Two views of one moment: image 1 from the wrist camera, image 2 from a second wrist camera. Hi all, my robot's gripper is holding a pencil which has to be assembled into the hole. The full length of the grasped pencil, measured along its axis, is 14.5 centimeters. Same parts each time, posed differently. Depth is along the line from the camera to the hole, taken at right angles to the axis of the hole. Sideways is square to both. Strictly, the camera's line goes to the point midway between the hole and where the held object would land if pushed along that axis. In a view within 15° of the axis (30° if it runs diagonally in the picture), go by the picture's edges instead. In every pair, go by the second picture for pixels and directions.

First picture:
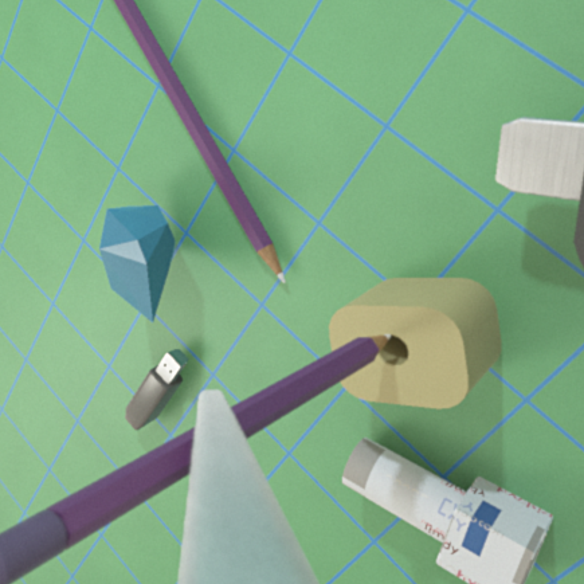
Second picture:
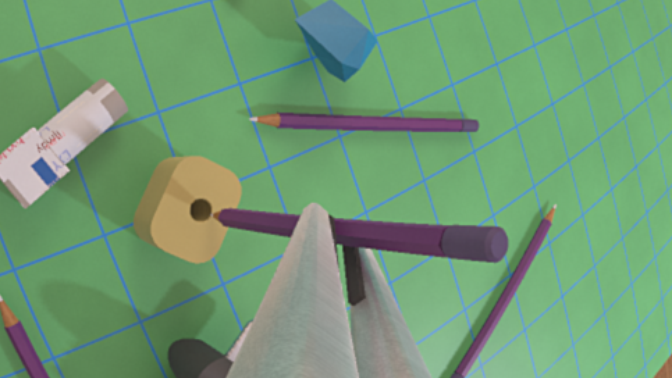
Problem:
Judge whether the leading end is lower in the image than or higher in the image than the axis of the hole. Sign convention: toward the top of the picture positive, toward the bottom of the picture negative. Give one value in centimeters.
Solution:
-0.10

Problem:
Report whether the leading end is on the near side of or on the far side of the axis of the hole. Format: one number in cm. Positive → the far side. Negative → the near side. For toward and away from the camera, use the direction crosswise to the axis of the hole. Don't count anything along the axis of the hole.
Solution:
0.47

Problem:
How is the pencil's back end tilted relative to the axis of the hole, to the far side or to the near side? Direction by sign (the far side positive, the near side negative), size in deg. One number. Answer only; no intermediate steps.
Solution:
4

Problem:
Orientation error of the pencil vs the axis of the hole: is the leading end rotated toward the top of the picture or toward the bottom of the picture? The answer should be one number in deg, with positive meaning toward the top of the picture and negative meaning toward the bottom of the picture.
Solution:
-1

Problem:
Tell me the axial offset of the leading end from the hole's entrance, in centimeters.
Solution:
0.02 cm

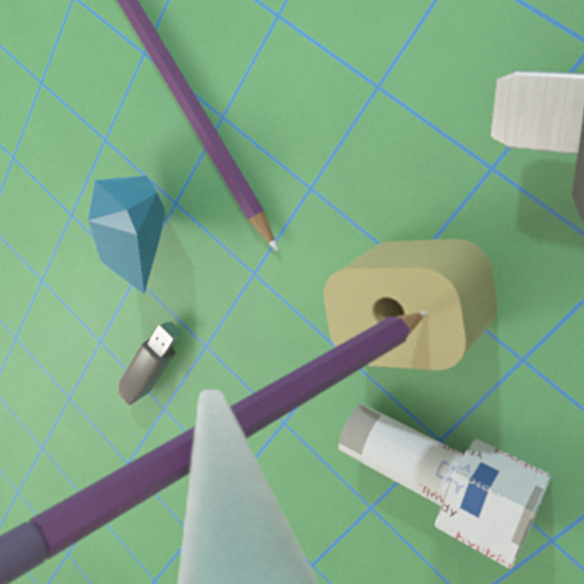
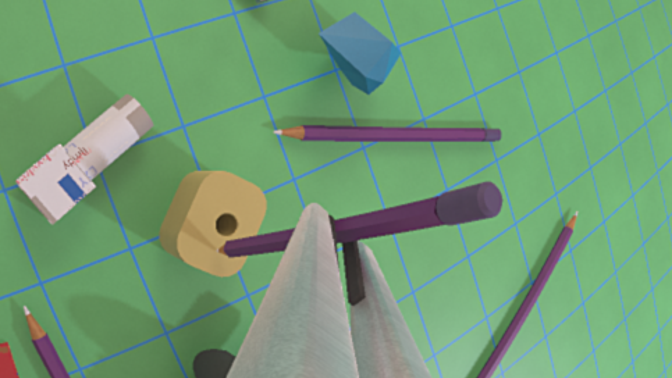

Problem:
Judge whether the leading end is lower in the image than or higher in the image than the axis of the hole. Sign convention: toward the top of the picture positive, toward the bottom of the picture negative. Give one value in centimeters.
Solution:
-1.13

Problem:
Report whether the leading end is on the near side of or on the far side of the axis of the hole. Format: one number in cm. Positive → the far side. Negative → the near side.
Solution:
-0.05

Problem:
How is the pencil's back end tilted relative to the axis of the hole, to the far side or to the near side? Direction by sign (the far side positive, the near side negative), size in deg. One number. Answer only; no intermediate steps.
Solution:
1

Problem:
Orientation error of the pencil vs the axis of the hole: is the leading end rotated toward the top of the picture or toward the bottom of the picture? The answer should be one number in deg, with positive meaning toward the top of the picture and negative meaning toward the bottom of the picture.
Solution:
-11

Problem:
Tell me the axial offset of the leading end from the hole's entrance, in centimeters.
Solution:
0.02 cm

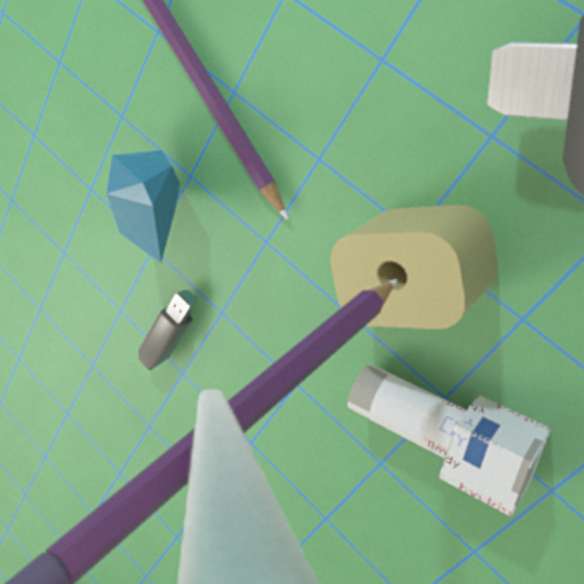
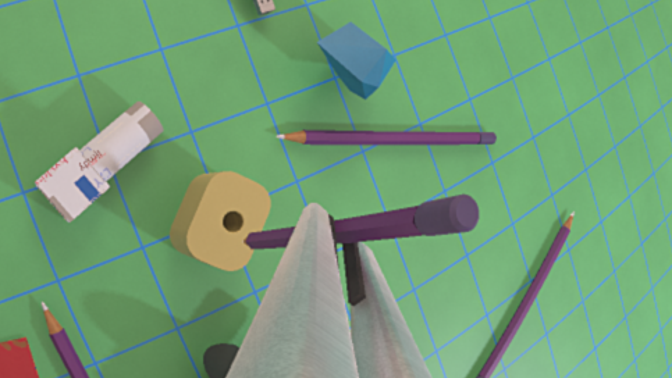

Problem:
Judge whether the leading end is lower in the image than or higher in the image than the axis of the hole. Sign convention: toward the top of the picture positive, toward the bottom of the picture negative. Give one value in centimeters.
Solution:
-0.77

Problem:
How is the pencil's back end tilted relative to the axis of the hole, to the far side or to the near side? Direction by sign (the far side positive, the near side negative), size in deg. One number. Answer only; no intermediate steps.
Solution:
-3

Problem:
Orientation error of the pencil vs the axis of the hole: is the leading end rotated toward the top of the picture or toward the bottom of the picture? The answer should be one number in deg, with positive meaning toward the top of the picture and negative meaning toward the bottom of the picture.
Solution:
-5

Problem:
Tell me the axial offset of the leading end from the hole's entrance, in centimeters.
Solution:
1.30 cm

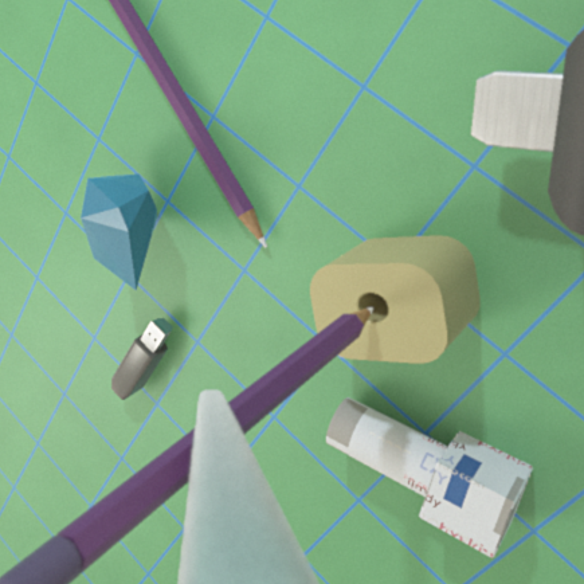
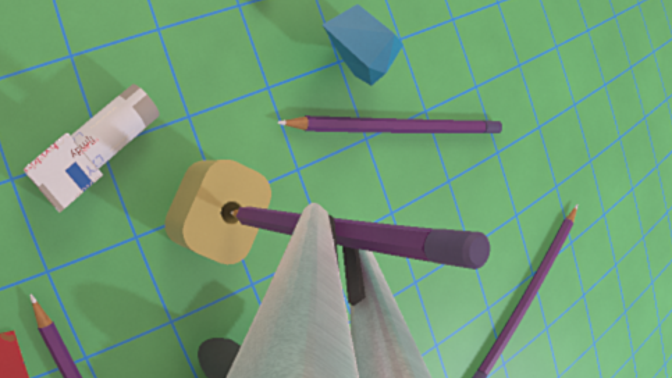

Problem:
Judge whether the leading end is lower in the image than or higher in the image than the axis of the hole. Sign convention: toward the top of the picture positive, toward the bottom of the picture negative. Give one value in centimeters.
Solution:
0.00

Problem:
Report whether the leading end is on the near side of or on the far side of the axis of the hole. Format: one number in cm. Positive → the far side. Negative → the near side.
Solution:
0.00

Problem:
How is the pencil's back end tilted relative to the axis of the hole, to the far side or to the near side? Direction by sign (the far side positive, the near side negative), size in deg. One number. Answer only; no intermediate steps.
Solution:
0

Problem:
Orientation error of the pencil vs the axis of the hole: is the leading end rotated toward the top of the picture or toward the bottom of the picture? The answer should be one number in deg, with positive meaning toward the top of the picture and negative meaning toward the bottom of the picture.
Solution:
0

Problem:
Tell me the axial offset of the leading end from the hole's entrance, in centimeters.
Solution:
0.06 cm

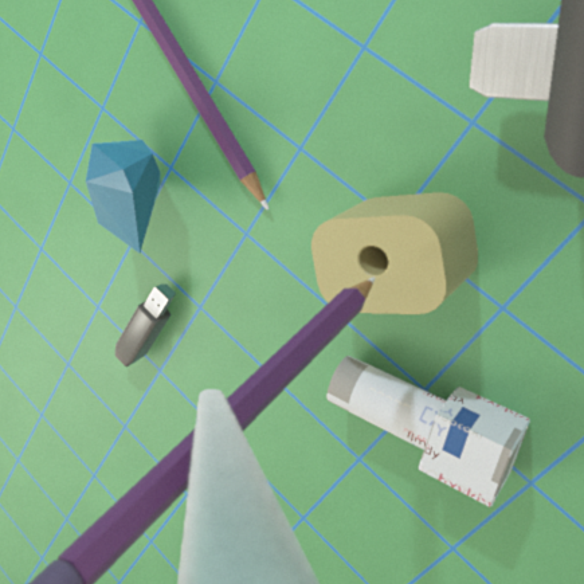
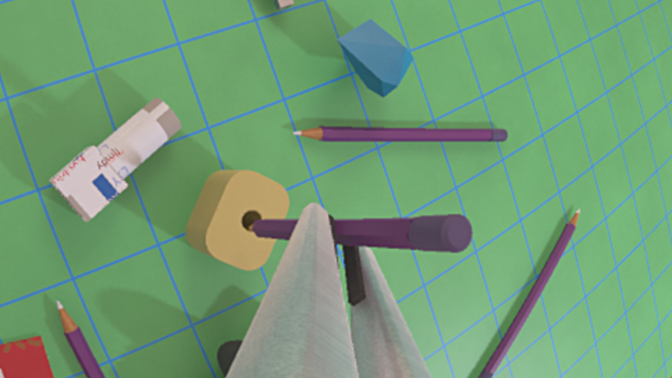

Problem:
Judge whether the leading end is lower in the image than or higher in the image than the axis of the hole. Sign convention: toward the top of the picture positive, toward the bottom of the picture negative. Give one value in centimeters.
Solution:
-0.28

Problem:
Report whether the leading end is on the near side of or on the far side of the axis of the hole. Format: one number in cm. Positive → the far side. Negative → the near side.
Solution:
-0.36

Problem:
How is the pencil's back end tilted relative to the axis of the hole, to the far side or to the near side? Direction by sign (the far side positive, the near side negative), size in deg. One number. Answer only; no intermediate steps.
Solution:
-6

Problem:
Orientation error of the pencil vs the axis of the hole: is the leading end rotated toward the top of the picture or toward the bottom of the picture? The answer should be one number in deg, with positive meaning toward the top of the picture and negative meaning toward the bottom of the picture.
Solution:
-3

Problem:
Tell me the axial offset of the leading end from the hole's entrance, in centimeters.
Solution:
0.86 cm

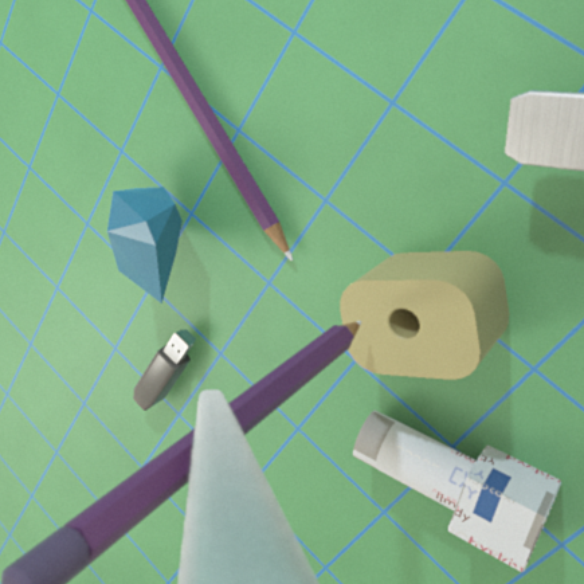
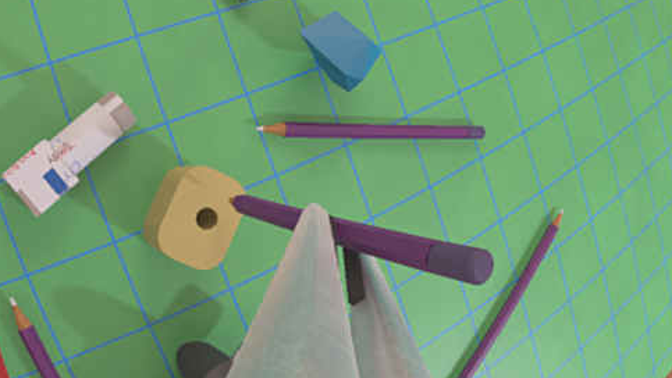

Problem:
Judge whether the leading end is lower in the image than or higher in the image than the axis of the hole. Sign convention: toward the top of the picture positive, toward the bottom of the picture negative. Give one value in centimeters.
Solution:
0.96

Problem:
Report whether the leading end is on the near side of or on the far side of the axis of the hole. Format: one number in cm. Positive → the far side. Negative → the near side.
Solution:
0.51

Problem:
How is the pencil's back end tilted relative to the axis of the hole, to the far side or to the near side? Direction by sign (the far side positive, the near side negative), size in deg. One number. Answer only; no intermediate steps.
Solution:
2

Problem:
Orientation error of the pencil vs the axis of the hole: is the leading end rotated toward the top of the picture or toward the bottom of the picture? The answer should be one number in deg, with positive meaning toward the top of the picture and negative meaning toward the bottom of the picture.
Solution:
3

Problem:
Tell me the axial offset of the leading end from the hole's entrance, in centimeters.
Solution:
0.67 cm
